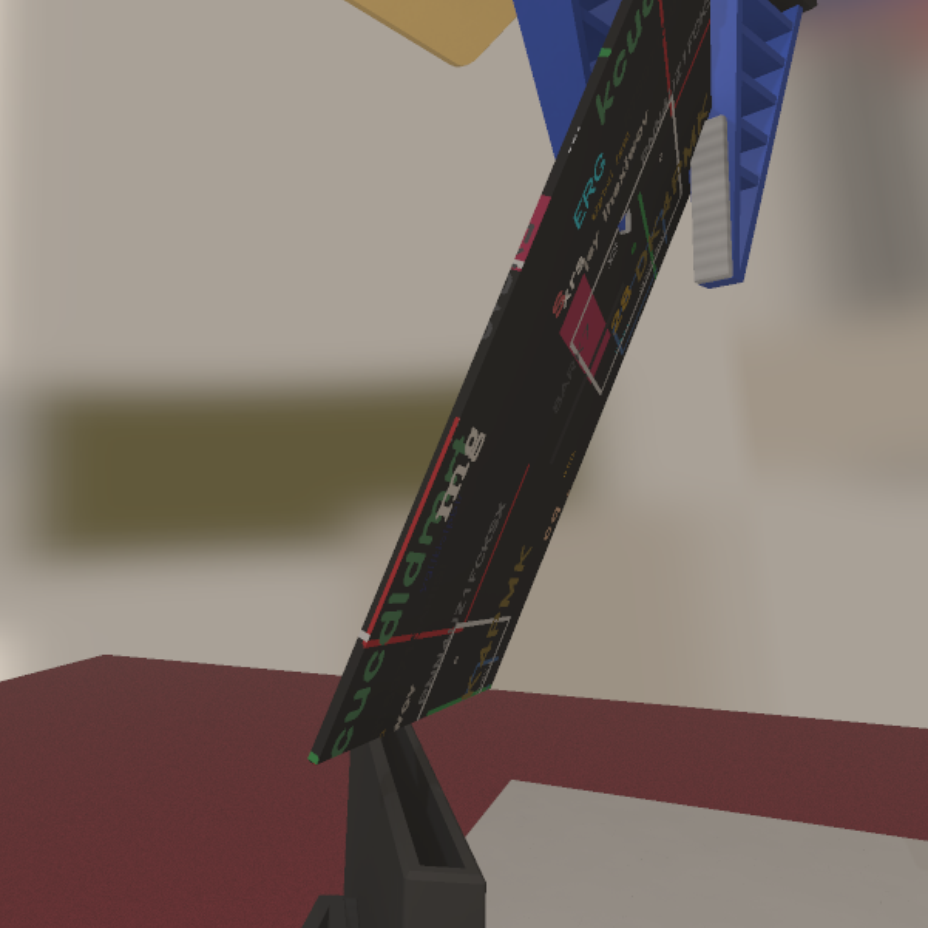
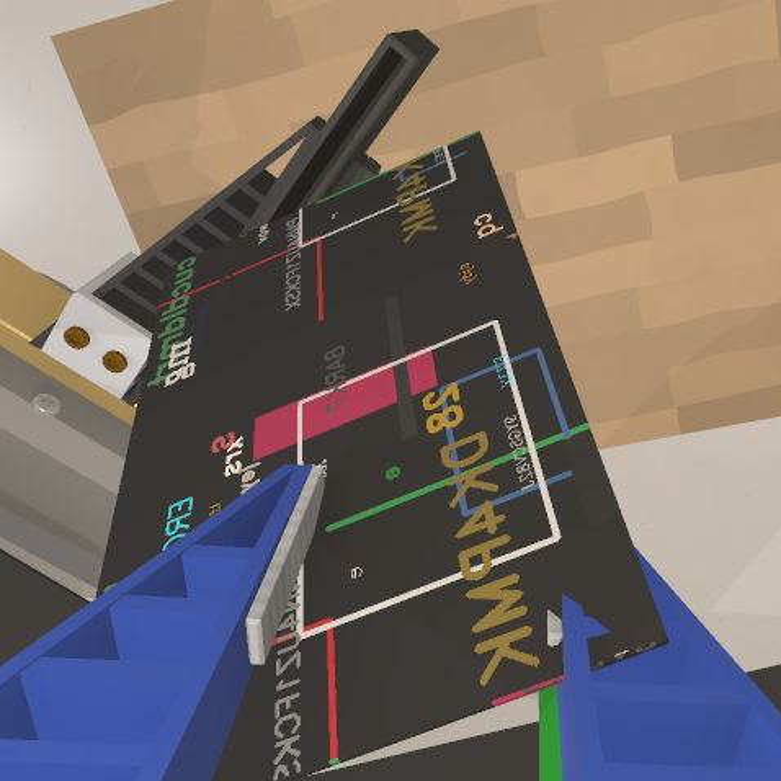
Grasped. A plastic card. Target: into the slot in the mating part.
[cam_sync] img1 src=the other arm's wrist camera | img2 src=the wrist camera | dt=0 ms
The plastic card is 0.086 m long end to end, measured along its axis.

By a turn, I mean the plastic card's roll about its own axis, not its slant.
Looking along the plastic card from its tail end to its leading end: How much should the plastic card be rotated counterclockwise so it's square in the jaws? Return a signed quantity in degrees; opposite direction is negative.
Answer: -24

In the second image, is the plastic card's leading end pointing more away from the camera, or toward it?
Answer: away

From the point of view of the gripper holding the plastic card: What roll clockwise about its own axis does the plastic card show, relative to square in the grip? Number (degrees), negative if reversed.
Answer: -24
